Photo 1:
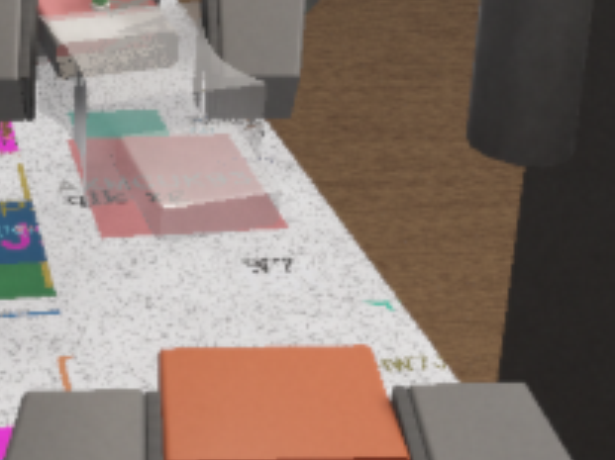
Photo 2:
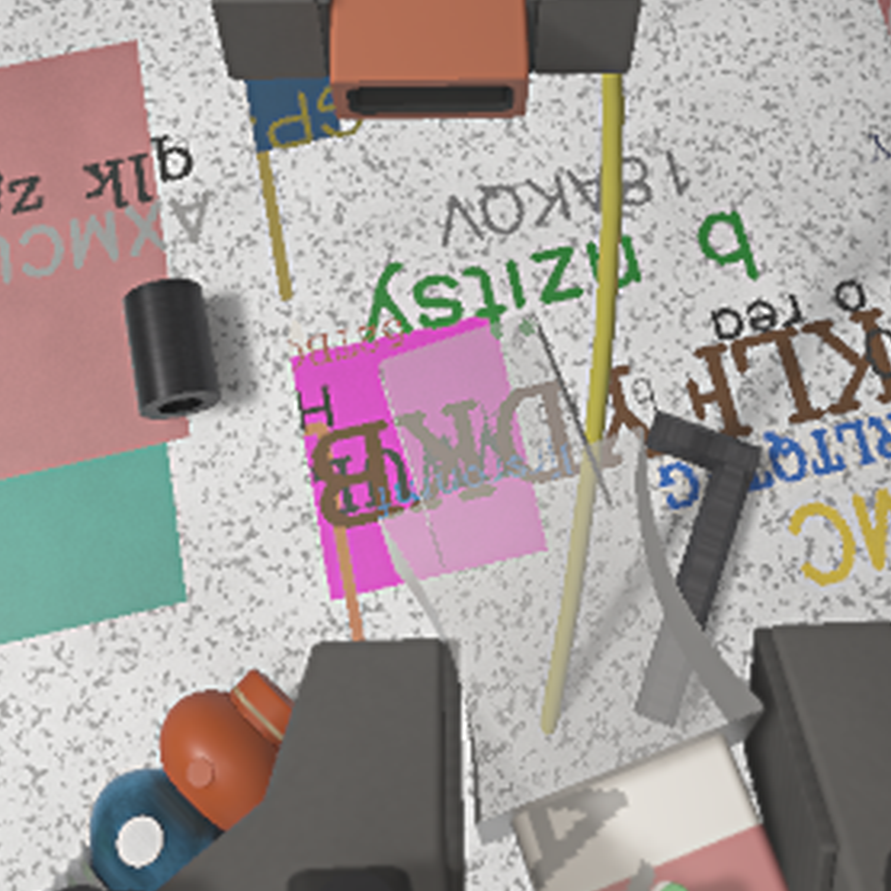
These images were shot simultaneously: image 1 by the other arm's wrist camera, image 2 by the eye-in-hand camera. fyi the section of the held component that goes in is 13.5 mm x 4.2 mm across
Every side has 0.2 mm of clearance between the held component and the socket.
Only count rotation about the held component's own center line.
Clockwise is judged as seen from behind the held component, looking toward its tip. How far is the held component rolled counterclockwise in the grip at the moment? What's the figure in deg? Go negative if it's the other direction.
3.3
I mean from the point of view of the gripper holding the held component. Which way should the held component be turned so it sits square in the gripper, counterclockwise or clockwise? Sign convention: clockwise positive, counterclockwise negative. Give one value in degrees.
3.3
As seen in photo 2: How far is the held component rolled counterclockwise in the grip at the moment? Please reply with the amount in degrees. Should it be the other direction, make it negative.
3.3
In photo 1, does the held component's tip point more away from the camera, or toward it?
toward
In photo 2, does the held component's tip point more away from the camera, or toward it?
away
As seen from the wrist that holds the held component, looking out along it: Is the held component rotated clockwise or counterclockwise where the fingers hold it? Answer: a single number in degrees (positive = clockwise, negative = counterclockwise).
-3.3
